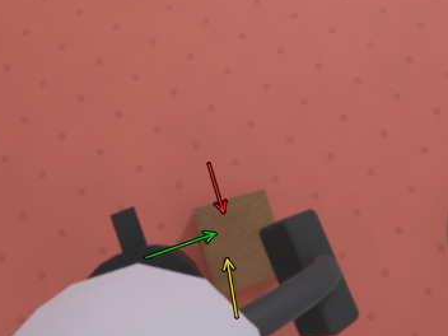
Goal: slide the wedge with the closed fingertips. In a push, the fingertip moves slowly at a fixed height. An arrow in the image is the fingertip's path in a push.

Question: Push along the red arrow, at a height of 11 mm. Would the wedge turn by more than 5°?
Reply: No.
